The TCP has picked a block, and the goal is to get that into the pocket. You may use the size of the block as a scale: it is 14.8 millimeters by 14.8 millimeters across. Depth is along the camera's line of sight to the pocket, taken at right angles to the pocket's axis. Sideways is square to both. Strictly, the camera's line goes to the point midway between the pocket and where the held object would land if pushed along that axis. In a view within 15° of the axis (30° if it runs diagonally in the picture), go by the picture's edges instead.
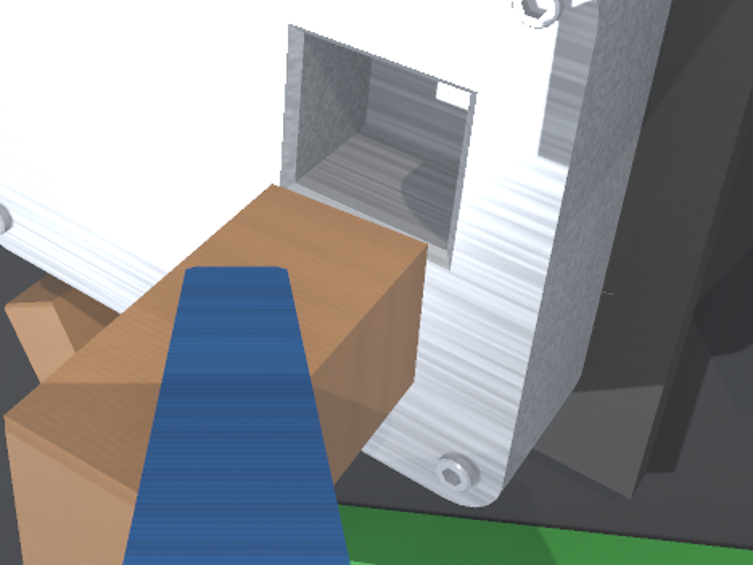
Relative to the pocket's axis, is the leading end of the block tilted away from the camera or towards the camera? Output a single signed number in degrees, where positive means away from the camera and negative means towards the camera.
+1.2

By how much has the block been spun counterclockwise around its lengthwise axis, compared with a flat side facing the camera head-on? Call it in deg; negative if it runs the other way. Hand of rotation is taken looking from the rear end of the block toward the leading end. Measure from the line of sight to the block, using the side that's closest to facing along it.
+29.7

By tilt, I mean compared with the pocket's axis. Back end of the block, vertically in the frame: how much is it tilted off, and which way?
2.0°, down

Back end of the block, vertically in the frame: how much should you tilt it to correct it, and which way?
2.0°, up

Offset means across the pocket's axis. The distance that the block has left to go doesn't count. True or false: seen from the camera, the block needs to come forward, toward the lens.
False

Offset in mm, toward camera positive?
8 mm

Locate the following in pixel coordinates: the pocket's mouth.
(369, 146)

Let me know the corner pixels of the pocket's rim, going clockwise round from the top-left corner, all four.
(297, 36), (464, 98), (441, 256), (288, 187)

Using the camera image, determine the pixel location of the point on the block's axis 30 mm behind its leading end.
(125, 513)

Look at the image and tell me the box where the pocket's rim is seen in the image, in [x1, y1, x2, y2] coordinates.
[288, 36, 464, 256]

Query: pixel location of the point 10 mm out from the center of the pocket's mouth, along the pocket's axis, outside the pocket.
(316, 190)

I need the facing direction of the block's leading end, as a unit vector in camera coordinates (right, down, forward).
[0.57, -0.41, 0.71]

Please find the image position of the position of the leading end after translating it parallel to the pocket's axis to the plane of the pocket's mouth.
(466, 164)

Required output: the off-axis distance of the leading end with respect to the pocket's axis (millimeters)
11 mm
